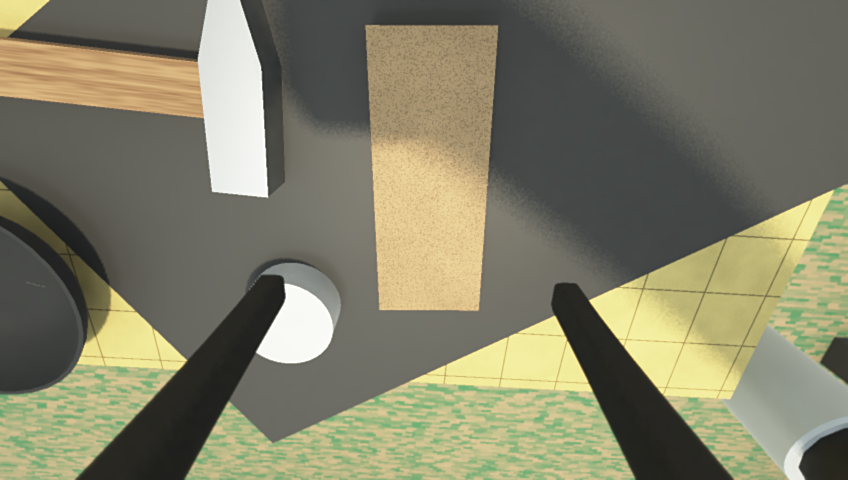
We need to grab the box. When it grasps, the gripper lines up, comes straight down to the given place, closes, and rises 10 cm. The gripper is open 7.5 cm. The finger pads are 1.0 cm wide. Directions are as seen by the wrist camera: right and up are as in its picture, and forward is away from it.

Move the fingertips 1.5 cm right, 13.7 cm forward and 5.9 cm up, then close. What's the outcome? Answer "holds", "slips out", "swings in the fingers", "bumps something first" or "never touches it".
bumps something first

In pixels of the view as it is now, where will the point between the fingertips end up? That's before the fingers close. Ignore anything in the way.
[446, 167]
